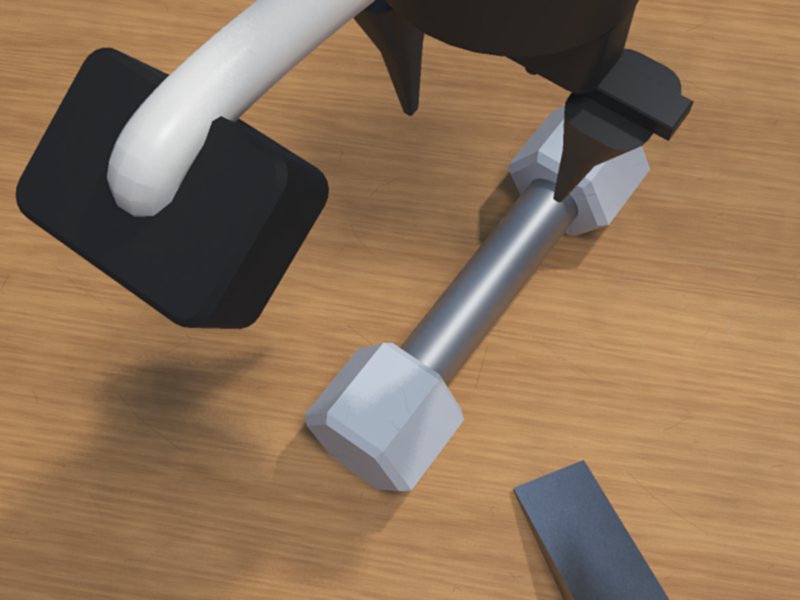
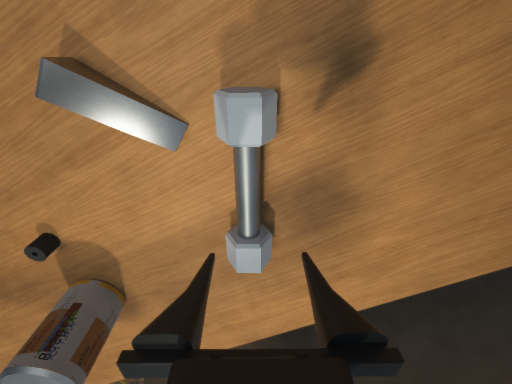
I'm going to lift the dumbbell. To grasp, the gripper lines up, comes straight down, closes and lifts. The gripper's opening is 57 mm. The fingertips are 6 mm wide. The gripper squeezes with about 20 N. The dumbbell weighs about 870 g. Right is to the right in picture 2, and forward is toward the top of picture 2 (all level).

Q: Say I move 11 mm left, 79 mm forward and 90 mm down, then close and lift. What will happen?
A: It swings in the fingers, since they grip too far from its center of mass.
